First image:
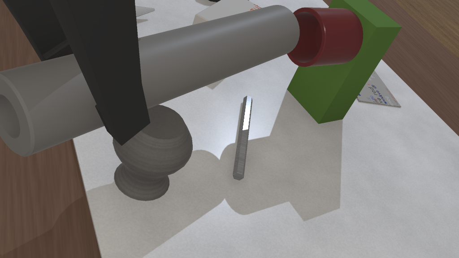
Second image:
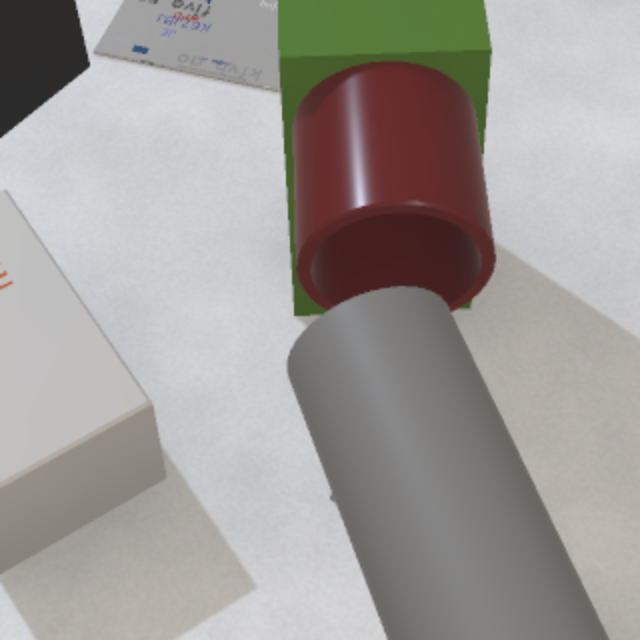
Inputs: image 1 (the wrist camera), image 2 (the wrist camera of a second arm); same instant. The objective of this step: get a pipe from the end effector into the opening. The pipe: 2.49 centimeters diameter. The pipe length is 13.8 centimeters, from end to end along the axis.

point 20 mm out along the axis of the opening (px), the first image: x=274, y=38
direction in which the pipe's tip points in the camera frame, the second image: [-0.33, -0.67, 0.66]
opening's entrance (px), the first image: x=303, y=37

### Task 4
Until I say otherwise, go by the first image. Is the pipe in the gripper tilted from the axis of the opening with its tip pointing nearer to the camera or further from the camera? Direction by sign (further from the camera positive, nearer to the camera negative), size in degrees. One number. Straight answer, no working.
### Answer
+14

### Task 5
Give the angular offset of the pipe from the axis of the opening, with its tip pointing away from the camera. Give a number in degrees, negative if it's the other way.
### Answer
+14
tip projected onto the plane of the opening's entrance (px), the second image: x=364, y=263
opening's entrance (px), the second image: x=396, y=268

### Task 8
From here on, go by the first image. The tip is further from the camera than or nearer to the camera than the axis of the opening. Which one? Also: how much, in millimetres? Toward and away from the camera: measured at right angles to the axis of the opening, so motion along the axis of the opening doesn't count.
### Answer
3 mm further
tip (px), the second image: x=369, y=344
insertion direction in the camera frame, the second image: [-0.05, -0.71, 0.70]
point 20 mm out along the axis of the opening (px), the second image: x=405, y=380
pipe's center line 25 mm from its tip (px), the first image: x=248, y=39
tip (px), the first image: x=278, y=30
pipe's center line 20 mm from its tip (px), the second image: x=420, y=461
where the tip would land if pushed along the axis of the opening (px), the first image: x=298, y=30

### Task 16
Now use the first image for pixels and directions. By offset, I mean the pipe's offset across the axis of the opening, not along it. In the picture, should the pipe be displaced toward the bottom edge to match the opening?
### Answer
Yes

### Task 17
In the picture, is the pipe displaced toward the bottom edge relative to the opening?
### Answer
No

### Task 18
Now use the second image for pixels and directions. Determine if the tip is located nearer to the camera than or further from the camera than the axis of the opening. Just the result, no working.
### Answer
nearer

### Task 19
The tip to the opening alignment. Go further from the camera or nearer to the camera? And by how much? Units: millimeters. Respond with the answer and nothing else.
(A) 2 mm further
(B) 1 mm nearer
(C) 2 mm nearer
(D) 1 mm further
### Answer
A

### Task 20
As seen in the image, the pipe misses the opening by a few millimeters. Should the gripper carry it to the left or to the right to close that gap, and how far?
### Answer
To the right, 5 mm

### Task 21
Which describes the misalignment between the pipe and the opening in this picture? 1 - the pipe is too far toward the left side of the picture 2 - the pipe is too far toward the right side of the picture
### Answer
1
